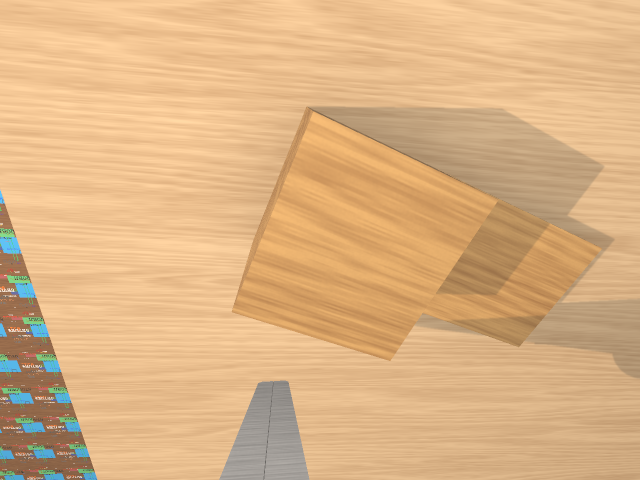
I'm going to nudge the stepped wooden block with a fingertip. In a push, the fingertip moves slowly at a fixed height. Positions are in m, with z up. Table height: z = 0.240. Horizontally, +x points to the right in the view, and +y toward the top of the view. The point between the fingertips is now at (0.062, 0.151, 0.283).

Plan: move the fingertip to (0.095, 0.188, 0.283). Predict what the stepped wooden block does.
It slides along with almost no turn.

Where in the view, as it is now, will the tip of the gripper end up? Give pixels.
(369, 297)

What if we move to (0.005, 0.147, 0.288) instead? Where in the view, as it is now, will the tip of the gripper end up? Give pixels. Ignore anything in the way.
(101, 417)

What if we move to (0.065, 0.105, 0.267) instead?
(288, 432)

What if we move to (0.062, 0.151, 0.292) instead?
(272, 408)
